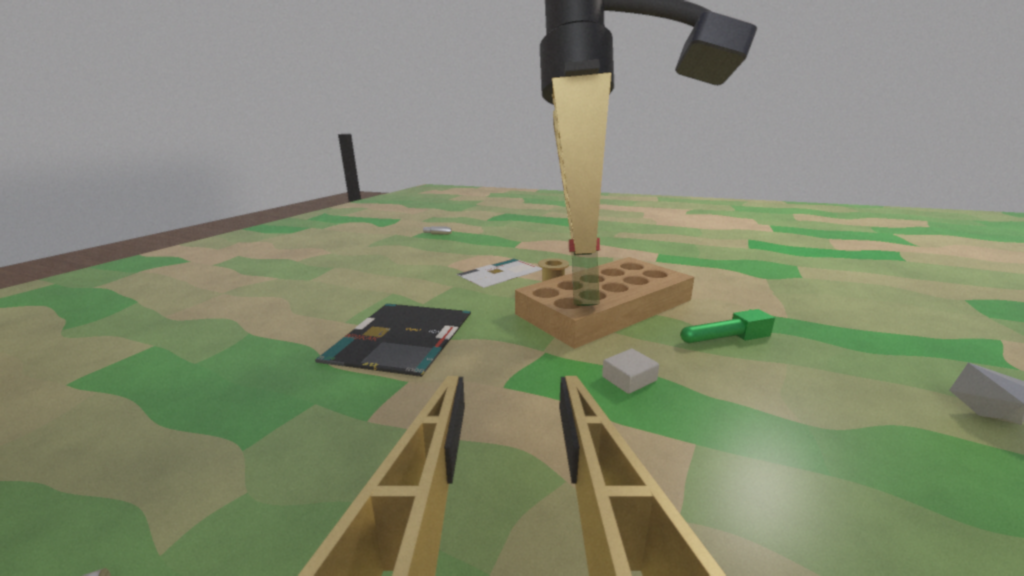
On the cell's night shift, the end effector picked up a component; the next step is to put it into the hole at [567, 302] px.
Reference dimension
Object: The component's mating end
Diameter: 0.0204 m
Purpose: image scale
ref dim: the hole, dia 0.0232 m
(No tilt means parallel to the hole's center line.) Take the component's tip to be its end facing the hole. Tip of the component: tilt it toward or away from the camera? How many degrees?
Away, 19.7°
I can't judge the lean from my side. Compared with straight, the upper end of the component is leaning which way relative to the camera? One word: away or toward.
away
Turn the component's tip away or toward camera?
away
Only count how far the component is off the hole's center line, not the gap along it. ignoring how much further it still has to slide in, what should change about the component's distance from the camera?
make it farther
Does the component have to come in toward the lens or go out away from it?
out
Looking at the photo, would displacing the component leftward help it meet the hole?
Yes
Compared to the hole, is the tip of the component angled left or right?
Right.
